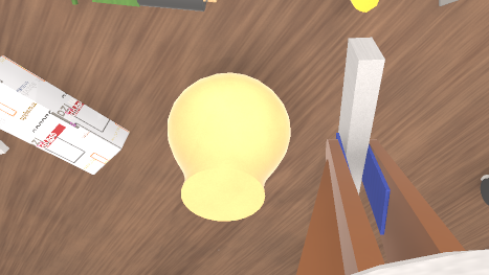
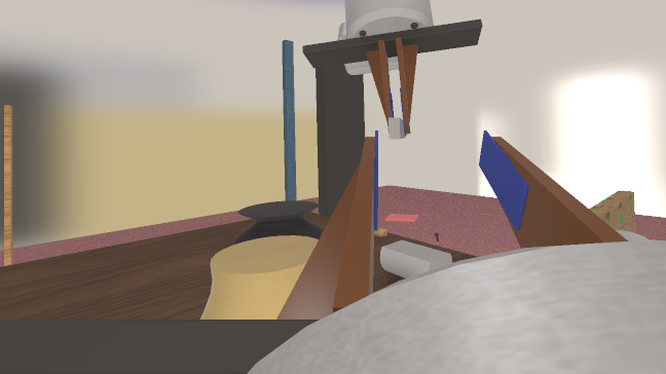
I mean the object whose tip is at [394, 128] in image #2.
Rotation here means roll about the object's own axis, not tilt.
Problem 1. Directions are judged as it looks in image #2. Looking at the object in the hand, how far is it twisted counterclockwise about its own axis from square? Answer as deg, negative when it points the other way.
-5
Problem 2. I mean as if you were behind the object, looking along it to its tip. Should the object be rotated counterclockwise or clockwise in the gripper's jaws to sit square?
clockwise
